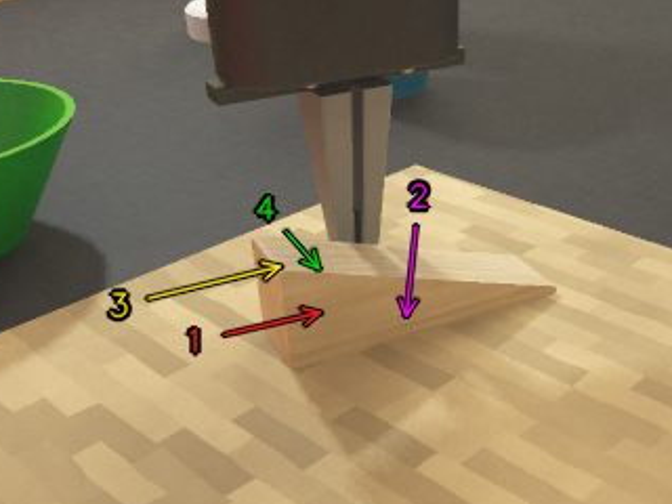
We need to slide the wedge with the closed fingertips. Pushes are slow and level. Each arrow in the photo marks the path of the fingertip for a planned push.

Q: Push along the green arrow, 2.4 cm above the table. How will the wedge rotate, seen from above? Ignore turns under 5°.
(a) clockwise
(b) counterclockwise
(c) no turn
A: b
